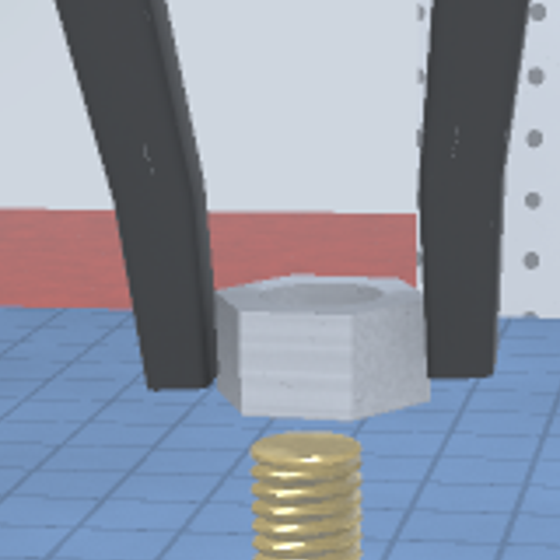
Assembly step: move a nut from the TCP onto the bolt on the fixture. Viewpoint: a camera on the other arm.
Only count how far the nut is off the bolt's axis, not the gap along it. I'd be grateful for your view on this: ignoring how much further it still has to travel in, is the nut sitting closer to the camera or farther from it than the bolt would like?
closer
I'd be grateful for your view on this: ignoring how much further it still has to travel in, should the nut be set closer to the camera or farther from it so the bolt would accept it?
farther
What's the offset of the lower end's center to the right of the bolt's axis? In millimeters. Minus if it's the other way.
2.3
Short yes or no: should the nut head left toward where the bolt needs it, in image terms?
Yes
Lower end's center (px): [322, 396]
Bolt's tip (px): [306, 444]
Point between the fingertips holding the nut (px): [322, 372]
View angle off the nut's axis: 77 deg
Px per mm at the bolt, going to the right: 7.2
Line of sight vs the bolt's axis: 76 deg
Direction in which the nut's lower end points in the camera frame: [0.02, 0.91, 0.41]
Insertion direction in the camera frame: [0.02, 0.91, 0.41]
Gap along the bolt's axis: 8.4 mm
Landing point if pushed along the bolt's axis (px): [322, 458]
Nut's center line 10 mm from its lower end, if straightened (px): [321, 321]
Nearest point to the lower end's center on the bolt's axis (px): [305, 384]
